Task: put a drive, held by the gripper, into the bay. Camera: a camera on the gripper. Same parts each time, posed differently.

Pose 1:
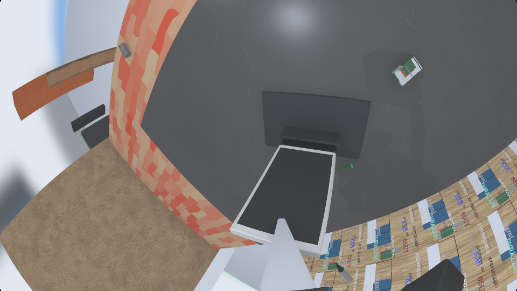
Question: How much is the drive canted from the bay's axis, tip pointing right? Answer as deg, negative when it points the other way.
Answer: 0

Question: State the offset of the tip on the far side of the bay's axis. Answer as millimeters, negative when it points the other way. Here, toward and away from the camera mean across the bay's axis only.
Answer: 0

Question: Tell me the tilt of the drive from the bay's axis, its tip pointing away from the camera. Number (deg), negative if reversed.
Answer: 0

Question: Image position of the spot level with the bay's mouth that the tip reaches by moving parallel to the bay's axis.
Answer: [308, 145]

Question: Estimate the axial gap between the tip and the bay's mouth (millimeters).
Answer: 11 mm

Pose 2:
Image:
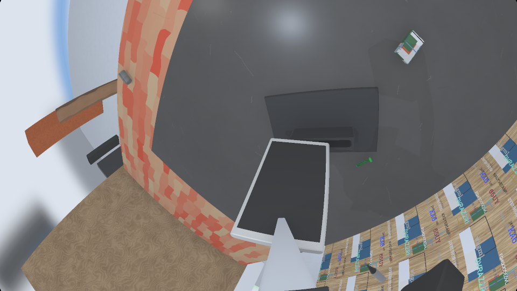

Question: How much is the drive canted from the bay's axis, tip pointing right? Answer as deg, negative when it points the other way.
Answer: -6

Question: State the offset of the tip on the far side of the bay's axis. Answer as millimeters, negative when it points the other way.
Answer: 3

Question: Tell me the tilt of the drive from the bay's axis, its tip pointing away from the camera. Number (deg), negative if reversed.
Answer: -4

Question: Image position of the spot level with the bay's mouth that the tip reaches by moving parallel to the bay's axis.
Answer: [300, 140]

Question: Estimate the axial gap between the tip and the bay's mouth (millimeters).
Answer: 4 mm

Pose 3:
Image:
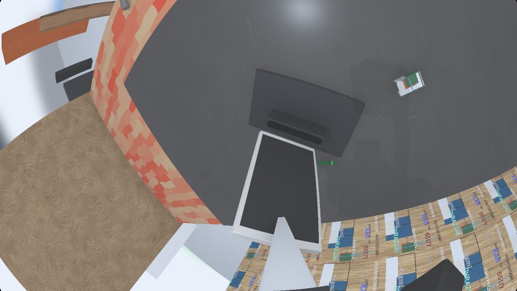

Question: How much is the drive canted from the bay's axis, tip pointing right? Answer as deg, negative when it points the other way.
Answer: -14

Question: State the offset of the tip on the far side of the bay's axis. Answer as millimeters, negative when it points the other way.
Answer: 7

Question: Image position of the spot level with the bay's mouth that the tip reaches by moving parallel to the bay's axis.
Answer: [290, 137]

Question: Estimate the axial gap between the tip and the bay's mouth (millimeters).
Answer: 10 mm

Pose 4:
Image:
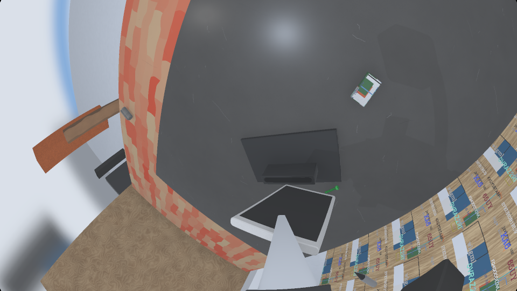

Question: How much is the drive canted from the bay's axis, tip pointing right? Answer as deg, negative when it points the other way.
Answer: 10

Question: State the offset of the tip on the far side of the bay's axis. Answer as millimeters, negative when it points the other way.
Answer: -4

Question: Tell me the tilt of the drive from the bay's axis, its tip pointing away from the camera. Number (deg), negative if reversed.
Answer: 28

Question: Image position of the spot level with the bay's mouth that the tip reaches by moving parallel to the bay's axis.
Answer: [311, 185]

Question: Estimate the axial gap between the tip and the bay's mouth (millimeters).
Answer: 11 mm

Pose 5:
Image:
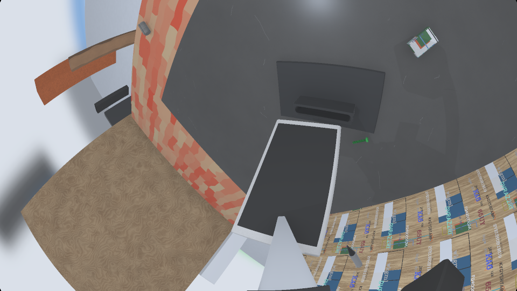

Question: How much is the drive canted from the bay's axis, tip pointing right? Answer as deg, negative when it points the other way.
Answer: -12

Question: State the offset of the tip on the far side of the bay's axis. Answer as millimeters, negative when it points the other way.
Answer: -2

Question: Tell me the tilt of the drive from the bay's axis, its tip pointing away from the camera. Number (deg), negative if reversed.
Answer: -10

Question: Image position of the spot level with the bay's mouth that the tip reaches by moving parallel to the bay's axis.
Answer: [317, 109]

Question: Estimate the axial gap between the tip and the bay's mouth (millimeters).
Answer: 31 mm

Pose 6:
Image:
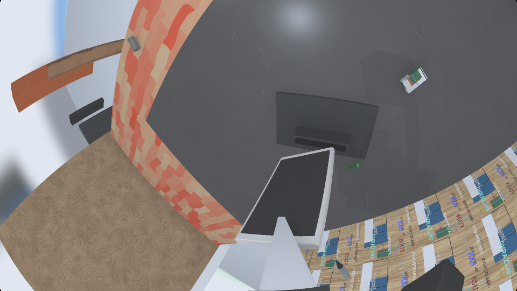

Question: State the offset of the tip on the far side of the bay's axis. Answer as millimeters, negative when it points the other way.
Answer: 1

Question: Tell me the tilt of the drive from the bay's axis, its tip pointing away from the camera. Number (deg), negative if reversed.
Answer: 2

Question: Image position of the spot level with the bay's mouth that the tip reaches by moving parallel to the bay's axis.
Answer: [310, 143]

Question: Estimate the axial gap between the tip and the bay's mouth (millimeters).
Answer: 23 mm

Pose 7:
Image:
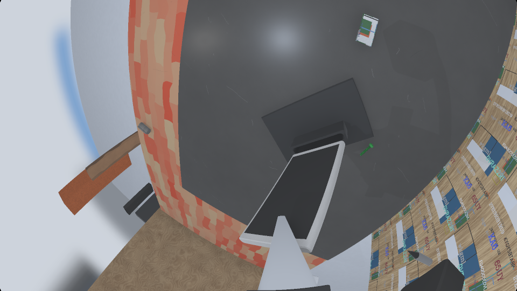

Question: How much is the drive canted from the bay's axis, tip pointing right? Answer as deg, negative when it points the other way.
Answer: 7

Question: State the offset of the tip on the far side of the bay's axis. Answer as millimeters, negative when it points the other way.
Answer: -5

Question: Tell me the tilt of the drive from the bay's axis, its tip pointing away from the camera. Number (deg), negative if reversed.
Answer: -4

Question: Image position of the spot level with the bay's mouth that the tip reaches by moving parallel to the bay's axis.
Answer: [319, 140]

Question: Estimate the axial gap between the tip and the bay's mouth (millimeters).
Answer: 19 mm

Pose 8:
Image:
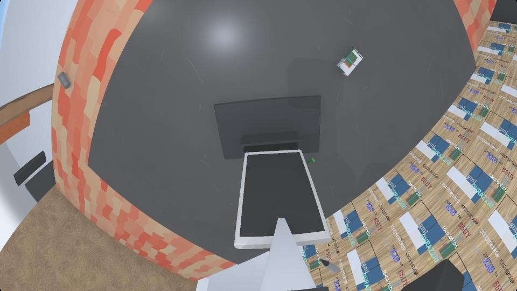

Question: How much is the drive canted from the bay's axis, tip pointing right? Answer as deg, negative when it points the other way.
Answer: -1

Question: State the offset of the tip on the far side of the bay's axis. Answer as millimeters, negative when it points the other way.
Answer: 2

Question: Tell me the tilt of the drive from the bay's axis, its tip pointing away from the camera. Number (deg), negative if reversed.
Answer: -2

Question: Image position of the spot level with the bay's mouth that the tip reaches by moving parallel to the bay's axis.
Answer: [272, 149]

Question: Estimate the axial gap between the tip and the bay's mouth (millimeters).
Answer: 8 mm
